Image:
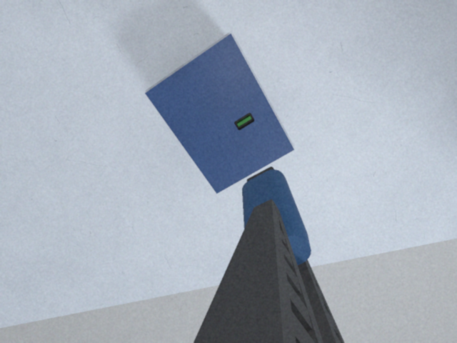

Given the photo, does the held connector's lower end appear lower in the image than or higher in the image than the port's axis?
Lower

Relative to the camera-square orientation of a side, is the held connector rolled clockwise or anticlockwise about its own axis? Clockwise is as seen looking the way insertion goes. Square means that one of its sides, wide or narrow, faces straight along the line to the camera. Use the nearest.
Anticlockwise

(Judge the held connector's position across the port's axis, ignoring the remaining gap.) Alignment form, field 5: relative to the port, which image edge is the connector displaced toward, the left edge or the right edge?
Right edge

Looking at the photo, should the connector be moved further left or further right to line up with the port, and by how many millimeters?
Further left, 2.4 mm

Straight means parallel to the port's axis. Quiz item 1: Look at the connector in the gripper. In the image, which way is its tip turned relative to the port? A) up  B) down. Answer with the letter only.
A

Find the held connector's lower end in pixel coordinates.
(262, 178)

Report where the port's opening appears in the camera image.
(244, 121)

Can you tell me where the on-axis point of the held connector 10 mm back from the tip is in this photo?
(264, 190)

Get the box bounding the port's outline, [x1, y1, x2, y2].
[233, 111, 255, 131]

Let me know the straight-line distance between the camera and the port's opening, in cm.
17.8 cm

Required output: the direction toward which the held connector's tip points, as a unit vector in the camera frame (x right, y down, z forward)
[0.02, -0.43, 0.90]

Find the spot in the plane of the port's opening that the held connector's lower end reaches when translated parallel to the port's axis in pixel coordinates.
(247, 135)
